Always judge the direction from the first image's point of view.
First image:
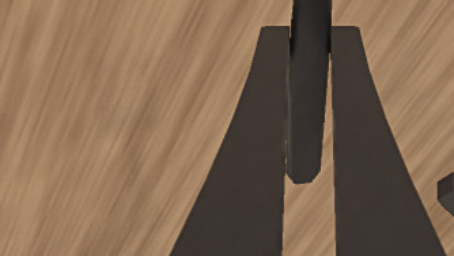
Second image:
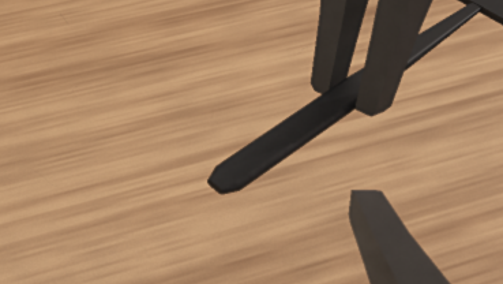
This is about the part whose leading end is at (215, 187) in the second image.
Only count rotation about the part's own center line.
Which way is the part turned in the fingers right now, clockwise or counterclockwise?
counterclockwise
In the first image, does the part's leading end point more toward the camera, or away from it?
away
